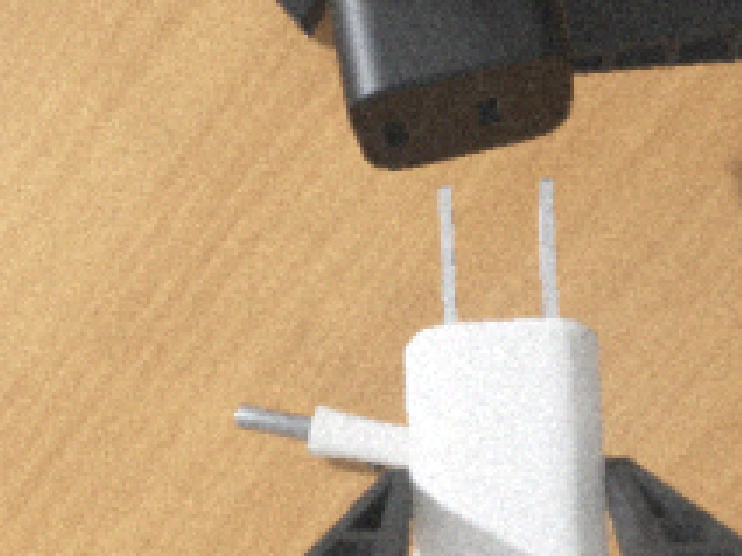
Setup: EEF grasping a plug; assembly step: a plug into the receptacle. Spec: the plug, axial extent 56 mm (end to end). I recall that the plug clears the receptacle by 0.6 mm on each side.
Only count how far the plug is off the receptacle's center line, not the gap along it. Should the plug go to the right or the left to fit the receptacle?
It should go to the left.

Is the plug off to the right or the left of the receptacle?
It's off to the right.

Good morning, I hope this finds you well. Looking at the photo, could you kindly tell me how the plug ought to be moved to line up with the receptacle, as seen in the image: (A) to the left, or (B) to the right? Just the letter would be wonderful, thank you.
A

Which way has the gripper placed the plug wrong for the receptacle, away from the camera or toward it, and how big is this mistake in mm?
Toward the camera, 4 mm.

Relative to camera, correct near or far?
Far

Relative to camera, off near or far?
Near

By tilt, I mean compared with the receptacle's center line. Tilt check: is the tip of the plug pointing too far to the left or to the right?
right

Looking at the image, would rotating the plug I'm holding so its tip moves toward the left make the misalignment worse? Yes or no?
No
